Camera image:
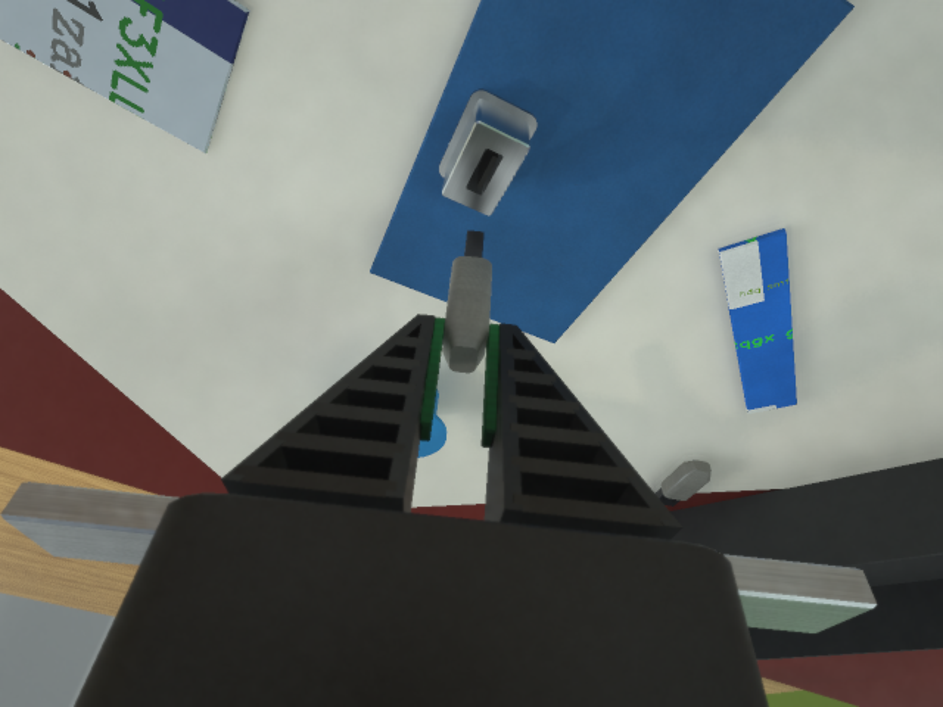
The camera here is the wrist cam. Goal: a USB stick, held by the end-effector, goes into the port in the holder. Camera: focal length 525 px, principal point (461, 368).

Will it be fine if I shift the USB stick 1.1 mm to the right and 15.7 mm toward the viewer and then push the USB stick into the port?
Not yet. Roll the USB stick 19° clockwise, as seen from its back end. Then make that move, and guide it straight in.

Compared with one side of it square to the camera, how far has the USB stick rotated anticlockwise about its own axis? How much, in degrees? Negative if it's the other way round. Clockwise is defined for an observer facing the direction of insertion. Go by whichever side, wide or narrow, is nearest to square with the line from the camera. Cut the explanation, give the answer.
-2
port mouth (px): (484, 172)
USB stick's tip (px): (473, 249)
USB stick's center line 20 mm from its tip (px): (468, 299)
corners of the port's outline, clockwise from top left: (486, 147), (503, 156), (482, 195), (465, 188)
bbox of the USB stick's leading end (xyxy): [462, 229, 484, 267]
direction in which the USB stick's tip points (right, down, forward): [0.07, -0.76, 0.65]
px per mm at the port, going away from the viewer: 3.6
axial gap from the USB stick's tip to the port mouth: 11.7 mm
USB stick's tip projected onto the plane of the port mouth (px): (475, 224)
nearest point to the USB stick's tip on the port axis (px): (482, 197)
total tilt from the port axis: 0°
